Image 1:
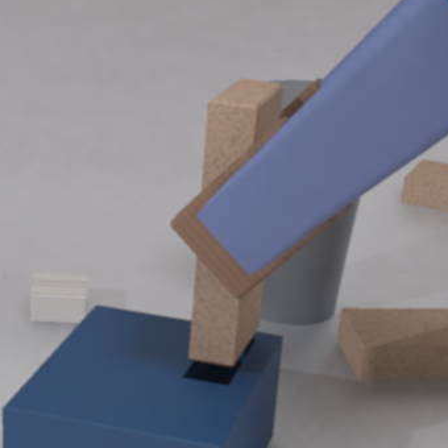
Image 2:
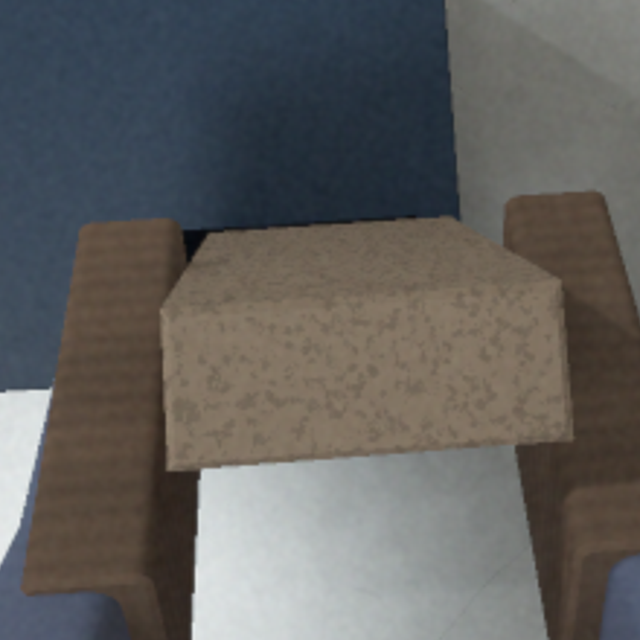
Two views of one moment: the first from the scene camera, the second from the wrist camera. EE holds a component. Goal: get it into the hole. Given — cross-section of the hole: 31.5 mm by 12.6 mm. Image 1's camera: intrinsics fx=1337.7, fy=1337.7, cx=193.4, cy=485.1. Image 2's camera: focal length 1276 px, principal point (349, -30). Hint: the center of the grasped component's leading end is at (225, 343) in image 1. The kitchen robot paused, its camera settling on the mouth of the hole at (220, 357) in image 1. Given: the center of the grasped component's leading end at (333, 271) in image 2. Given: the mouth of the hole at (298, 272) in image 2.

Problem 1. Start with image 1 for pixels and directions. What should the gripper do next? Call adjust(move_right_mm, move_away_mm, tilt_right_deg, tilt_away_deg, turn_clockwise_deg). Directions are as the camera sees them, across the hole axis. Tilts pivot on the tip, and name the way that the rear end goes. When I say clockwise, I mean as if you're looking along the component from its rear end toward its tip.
adjust(-0.9, -4.5, 0, -2, 0)

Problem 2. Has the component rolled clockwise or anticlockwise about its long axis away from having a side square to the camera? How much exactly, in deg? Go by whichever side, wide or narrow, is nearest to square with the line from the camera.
Clockwise, 12 degrees

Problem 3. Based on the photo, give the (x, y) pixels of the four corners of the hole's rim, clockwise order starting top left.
(212, 332), (256, 339), (228, 386), (181, 377)

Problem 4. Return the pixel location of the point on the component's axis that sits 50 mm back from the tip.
(241, 159)

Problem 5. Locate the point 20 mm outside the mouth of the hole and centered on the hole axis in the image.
(225, 288)

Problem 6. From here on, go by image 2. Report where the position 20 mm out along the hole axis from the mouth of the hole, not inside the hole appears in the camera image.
(292, 293)

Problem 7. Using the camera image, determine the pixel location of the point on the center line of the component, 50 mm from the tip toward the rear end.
(355, 338)

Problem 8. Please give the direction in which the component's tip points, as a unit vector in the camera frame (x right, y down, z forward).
[-0.05, 0.12, 0.99]

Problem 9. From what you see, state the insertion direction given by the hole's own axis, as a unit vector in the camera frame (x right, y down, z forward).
[-0.01, 0.11, 0.99]

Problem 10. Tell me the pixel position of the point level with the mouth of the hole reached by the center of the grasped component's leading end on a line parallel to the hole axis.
(333, 269)

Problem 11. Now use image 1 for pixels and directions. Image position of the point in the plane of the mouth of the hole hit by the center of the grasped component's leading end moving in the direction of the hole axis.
(224, 351)
